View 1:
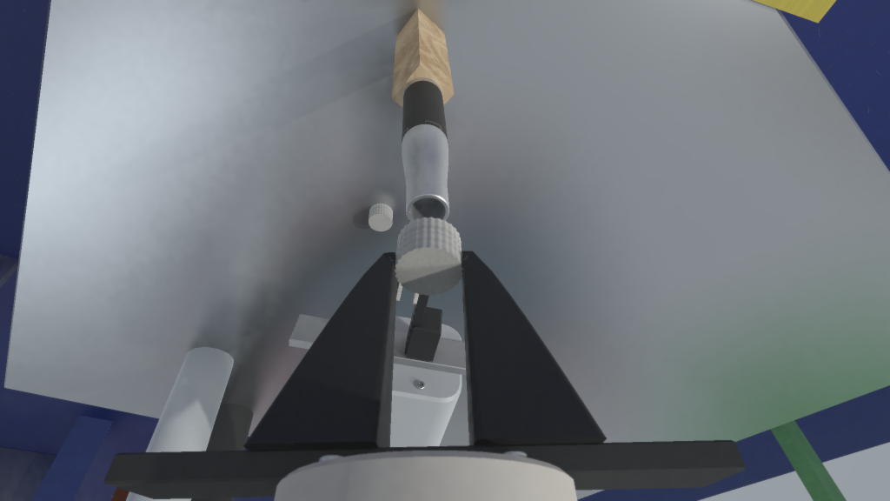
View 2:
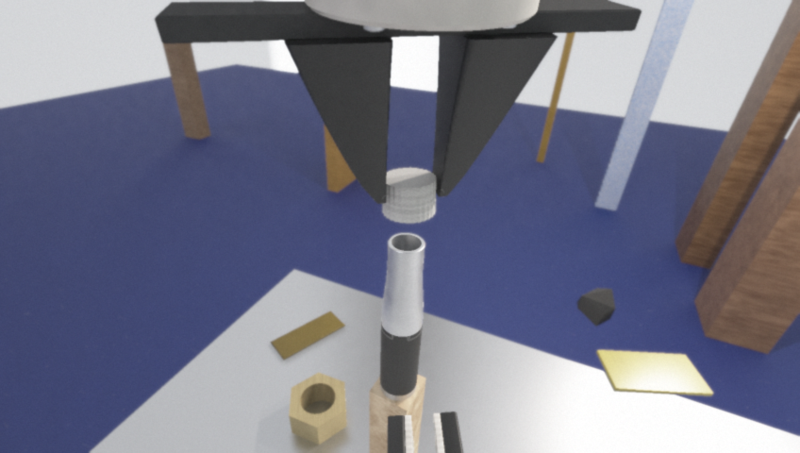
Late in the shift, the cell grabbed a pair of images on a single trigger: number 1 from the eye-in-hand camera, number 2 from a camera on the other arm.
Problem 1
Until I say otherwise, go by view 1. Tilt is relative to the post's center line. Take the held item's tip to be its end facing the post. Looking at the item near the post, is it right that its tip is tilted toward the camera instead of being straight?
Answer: No
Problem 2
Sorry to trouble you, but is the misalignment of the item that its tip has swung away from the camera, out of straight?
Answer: Yes
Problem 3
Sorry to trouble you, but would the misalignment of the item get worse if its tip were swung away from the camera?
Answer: Yes
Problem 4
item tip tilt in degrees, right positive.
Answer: 2.2
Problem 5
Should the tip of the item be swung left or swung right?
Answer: It should be swung left.
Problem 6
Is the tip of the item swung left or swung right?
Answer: It's swung right.
